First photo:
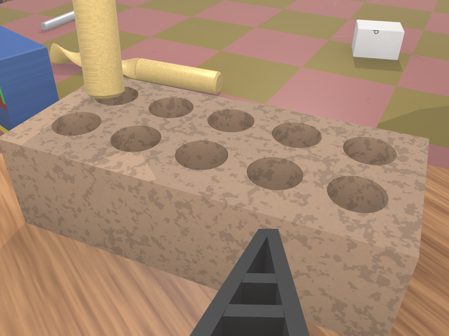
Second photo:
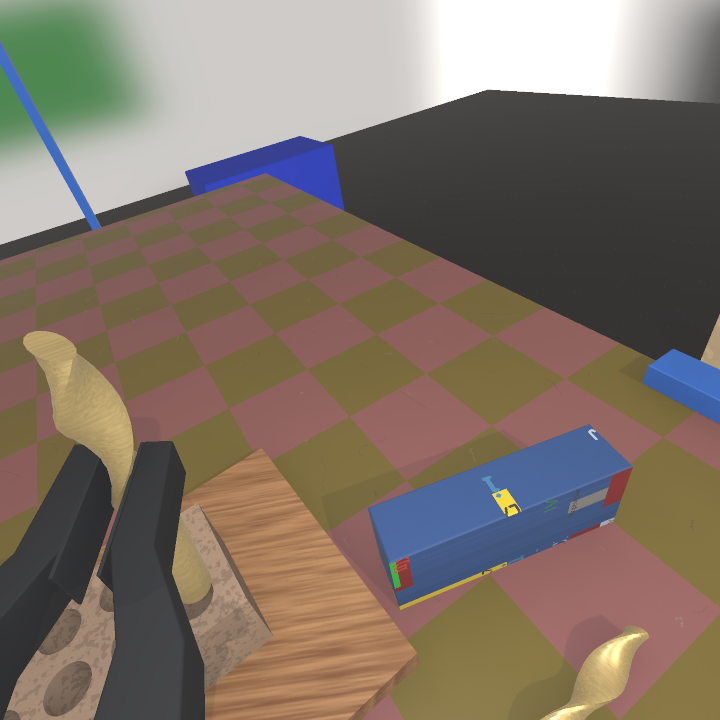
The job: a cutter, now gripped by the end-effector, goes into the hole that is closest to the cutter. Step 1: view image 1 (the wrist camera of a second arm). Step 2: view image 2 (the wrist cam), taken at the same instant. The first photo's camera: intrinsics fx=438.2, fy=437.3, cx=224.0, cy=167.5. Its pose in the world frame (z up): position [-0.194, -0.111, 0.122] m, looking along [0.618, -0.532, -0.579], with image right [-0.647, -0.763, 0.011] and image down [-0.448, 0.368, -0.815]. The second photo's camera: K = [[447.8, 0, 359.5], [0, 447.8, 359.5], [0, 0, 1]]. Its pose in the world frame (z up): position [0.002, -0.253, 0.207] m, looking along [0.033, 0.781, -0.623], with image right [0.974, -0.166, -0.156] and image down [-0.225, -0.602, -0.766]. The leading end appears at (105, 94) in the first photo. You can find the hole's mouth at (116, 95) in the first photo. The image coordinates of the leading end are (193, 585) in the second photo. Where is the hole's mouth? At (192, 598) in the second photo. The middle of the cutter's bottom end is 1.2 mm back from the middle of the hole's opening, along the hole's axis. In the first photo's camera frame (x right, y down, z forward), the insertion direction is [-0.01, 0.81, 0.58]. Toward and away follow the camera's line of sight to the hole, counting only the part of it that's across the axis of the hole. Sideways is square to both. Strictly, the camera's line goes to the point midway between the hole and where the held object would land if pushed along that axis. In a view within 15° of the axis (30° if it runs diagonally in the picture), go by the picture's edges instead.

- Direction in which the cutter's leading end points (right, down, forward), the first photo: [0.01, 0.92, 0.40]
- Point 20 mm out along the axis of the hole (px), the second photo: (168, 571)
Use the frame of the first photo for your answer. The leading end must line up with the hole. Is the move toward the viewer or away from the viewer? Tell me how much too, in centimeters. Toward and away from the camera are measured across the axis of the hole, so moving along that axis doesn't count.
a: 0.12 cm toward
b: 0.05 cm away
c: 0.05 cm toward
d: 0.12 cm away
d
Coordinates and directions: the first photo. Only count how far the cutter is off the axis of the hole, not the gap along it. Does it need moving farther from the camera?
Yes.
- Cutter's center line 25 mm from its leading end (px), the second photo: (176, 556)
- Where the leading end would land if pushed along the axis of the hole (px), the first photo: (106, 98)
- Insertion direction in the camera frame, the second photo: [0.16, 0.77, 0.62]
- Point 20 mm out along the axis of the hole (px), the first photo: (108, 37)
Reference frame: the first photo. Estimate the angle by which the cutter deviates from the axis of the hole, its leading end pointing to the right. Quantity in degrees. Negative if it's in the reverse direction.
-2
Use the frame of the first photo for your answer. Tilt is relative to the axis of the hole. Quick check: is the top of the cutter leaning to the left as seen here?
No.
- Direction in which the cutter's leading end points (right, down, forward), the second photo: [-0.04, 0.72, 0.69]
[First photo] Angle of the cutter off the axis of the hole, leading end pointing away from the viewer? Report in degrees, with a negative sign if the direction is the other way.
-12
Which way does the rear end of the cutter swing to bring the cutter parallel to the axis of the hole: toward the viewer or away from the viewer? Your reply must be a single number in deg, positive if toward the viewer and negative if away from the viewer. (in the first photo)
+12
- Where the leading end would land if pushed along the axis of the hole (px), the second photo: (195, 587)
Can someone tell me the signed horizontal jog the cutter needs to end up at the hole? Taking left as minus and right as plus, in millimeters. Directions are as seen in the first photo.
+3.5 mm
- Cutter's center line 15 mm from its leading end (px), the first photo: (100, 48)
